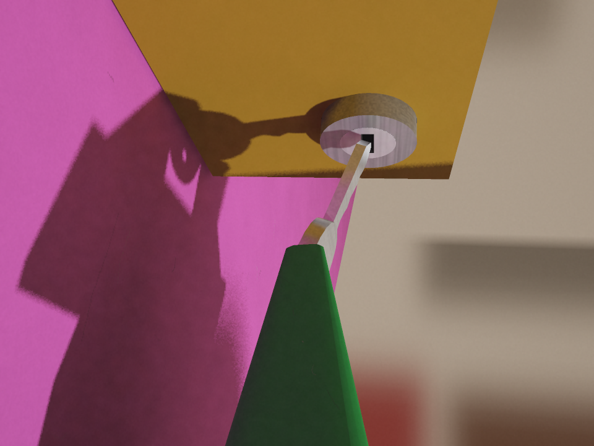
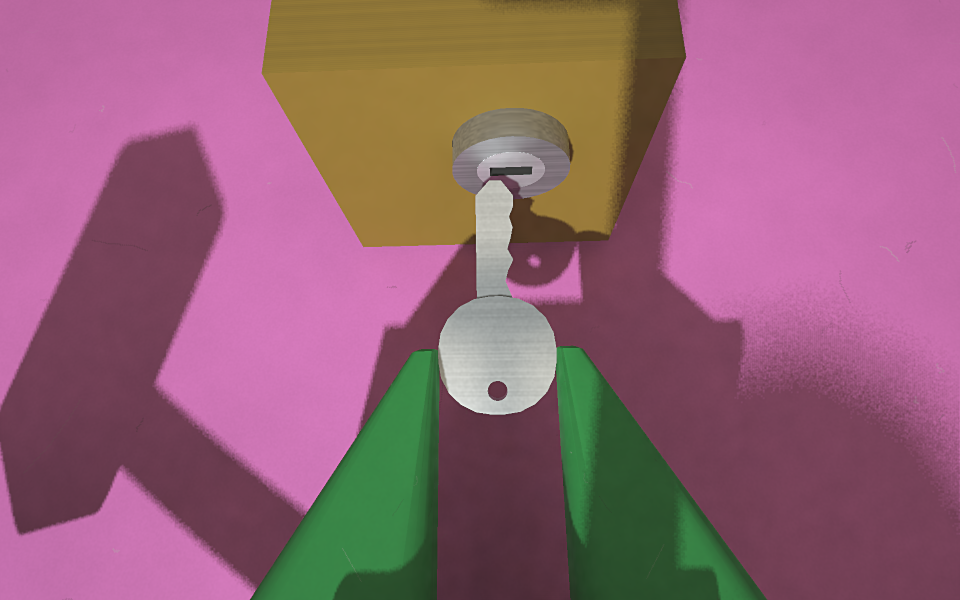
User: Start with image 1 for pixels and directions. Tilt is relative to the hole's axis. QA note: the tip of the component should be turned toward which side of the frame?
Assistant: Left
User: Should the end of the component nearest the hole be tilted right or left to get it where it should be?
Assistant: left
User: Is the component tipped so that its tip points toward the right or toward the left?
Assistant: Its tip points toward the right.
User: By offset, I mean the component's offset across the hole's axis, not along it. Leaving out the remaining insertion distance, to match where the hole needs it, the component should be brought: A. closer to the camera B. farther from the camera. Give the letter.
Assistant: B
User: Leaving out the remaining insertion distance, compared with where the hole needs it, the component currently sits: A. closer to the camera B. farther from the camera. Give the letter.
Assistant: A
